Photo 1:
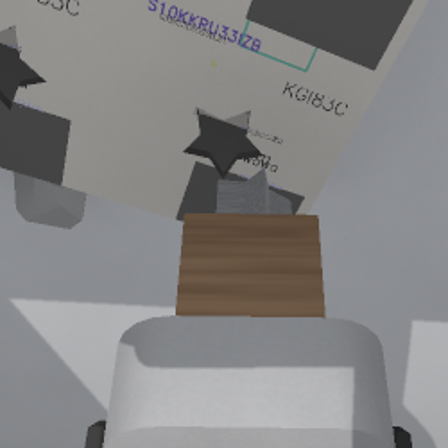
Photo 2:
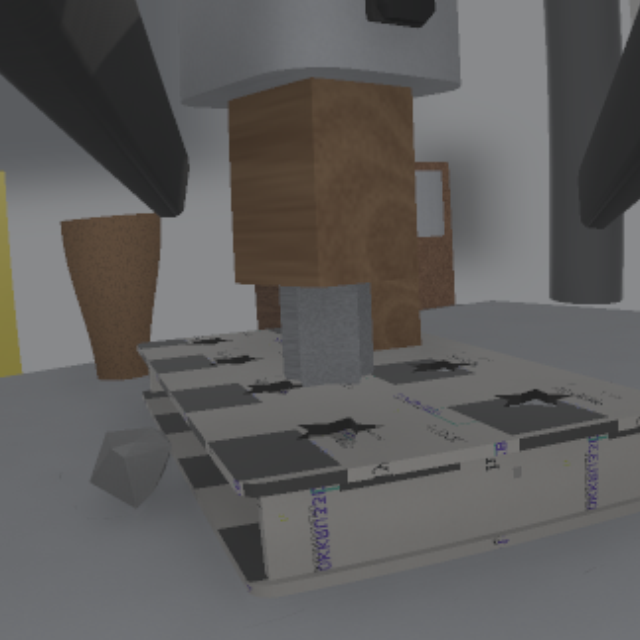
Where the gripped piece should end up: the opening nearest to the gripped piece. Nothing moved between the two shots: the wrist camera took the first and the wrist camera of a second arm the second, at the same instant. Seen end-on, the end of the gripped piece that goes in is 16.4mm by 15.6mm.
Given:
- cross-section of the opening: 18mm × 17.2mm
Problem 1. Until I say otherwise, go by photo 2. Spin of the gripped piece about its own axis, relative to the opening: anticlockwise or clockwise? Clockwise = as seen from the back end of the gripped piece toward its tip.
anticlockwise
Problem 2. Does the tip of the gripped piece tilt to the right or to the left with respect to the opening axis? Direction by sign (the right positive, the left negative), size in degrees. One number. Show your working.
Tip at (329, 378)
50 mm back along its center line: (317, 96)
If it were straight, that would be at (313, 96)
The difference has a component of 4.6 px to the right
At about 5.73 px/mm, that's 4.6 / 5.73 = 0.8 mm
Its back end leans asin(0.8 / 50) = 1° that way, so its tip points to the left
Final answer: -1
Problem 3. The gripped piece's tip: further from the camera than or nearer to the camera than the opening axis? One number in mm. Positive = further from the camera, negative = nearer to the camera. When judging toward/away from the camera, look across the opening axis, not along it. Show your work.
Photo 2: tip at (329, 378), opening at (336, 429)
Photo 1: tip at (251, 199), opening at (223, 142)
Let g be the gap along the axis, d the offset away from photo 2's camera, and s the offset to the right in photo 2
s ≈ -0.5 mm
In photo 2 it looks 9.0 mm out along the axis: 0.97 g + 0.25 d = 9.0
In photo 1 it looks 6.6 mm across the axis (right is positive): -0.83 d + 0.55 s = 6.6
Solving: g = 11.4 mm, d = -8.3 mm
Final answer: -8.3
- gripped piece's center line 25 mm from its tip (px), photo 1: (250, 284)
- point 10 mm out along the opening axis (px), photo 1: (221, 172)
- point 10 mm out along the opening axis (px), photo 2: (332, 378)
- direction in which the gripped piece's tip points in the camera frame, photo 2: [0.04, 0.99, 0.15]
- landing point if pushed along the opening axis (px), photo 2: (334, 440)
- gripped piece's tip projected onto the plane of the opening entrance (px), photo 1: (251, 164)
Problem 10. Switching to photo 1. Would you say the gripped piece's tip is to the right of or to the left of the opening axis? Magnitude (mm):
6.4 mm right
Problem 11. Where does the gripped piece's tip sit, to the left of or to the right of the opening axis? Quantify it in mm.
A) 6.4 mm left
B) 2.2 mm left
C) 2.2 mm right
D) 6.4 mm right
D
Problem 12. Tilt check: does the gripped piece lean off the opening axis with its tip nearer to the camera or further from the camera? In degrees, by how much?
1° further
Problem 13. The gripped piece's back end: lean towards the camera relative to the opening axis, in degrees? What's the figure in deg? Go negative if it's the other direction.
1
